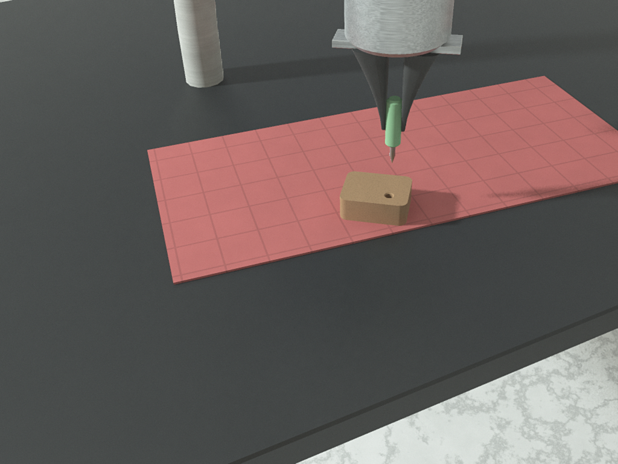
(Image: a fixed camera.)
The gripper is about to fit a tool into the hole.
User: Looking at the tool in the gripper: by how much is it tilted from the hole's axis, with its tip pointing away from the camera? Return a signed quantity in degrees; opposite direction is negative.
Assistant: +1
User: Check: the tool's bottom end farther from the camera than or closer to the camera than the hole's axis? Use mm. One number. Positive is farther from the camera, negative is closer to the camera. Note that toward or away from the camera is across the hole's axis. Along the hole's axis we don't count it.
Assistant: +19.8
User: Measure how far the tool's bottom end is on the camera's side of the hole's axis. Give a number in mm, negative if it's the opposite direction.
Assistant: -19.8
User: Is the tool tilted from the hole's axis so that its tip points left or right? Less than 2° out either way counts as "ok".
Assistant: ok
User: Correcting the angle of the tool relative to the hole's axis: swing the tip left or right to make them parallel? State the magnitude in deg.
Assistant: 0°
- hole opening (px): (389, 195)
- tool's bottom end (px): (392, 162)
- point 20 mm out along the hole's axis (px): (389, 175)
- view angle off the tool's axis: 56°
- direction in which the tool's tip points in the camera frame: [0.05, 0.77, 0.64]
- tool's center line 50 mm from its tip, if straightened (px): (394, 109)
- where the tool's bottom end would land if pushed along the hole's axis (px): (391, 182)
